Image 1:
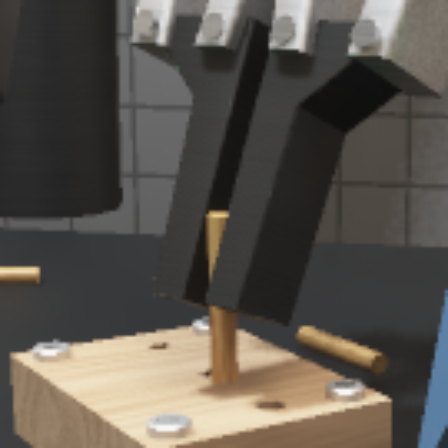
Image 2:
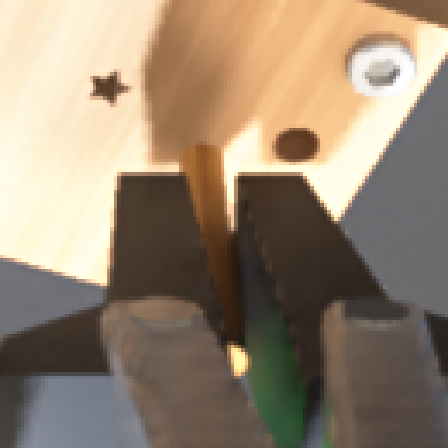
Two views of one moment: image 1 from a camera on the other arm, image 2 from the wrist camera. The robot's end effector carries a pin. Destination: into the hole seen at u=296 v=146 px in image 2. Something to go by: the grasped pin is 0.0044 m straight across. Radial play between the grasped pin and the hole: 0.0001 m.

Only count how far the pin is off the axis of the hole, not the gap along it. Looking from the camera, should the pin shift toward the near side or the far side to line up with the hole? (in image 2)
Far side
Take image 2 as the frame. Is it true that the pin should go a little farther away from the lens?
Yes
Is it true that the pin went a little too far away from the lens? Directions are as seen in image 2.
No
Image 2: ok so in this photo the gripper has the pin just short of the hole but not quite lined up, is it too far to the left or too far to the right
too far to the left
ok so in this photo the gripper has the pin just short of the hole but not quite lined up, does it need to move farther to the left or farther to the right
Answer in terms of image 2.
farther to the right
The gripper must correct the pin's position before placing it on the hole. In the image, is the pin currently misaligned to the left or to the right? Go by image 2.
To the left
